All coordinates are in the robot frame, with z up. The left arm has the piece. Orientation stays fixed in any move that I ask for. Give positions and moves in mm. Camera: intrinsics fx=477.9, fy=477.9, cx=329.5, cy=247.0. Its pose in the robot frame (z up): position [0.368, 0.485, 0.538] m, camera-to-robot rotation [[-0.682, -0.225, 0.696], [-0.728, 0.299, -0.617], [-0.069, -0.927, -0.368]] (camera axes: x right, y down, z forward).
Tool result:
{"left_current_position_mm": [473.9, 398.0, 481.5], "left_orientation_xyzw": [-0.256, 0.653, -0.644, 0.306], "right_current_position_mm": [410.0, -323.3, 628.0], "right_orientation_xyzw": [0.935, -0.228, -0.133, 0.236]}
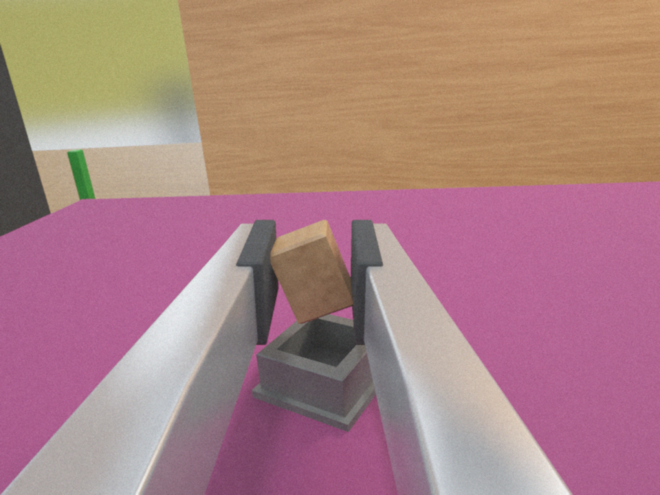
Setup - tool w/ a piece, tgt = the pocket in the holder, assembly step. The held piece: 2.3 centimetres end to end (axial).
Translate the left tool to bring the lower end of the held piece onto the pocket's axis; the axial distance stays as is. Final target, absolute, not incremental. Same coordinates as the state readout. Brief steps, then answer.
Now at [473.9, 398.0, 481.5]
Move by [-0.8, 3.4, 0.0]
x: 473.9 - 0.8 = 473.1
y: 398.0 + 3.4 = 401.4
z: 481.5 + 0.0 = 481.5
=> [473.1, 401.4, 481.5]
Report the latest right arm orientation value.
[0.935, -0.228, -0.133, 0.236]
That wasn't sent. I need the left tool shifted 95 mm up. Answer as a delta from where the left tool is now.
[0.0, 0.0, 95.0]
